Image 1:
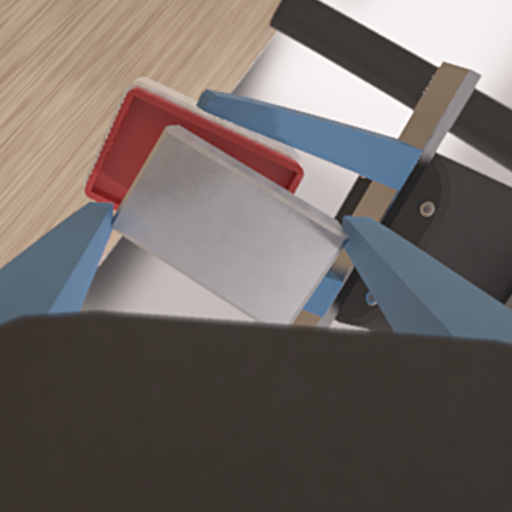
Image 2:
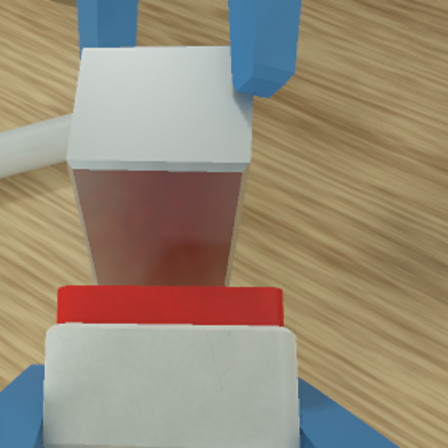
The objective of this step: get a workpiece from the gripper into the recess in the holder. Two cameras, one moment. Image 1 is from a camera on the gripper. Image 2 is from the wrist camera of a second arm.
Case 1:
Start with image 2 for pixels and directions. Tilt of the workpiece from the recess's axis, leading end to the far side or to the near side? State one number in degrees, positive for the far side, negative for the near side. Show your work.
Leading end at (158, 243)
20 mm back along its center line: (167, 145)
If it were straight, that would be at (158, 135)
The difference has a component of 8.3 px to the far side
At about 2.75 px/mm, that's 8.3 / 2.75 = 3.0 mm
Its rear end leans asin(3.0 / 20) = 9° that way, so its leading end points to the near side
So: -9
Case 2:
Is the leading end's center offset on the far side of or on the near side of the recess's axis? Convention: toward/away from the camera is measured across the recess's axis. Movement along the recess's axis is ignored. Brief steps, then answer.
Image 2: leading end at (158, 243), recess at (158, 327)
Image 1: leading end at (228, 215), recess at (191, 182)
Let g be the gap along the axis, d the offset away from image 2's camera, and s the offset to the right in image 2
s ≈ -0.1 mm
In image 2 it looks 14.1 mm out along the axis: 0.97 g - 0.23 d = 14.1
In image 1 it looks 9.7 mm across the axis (right is positive): -0.9 d + 0.44 s = 9.7
Solving: g = 12.0 mm, d = -10.8 mm
So: near side
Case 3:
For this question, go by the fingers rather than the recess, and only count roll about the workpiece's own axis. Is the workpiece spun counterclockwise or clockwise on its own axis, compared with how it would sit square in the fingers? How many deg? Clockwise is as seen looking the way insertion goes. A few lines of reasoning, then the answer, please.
Across its leading end, its midline runs from (88, 240) to (230, 246)
Square in the fingers, that would run from (93, 224) to (219, 261)
So it's rolled about 28° clockwise
So: clockwise, 28°
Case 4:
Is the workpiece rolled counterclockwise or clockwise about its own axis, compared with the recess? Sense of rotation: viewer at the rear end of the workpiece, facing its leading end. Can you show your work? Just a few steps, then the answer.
Across its leading end, its midline runs from (88, 240) to (230, 246)
Matched to the recess, that would run from (87, 237) to (229, 249)
So it's rolled about 5° clockwise
So: clockwise
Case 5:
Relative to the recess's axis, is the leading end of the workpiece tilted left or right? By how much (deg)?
left, 4°
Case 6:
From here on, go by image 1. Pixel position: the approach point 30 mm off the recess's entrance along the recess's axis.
(189, 216)
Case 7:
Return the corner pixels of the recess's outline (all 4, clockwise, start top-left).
(133, 95), (297, 172), (247, 265), (90, 191)
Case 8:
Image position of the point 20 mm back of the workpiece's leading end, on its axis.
(224, 230)
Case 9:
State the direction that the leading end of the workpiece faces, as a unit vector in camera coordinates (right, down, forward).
[0.20, -0.08, 0.98]
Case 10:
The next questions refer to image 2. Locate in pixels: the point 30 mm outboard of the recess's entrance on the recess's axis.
(158, 173)
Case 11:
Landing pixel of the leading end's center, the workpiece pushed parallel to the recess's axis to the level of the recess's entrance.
(157, 311)
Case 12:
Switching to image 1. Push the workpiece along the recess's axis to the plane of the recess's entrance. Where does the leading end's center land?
(226, 201)
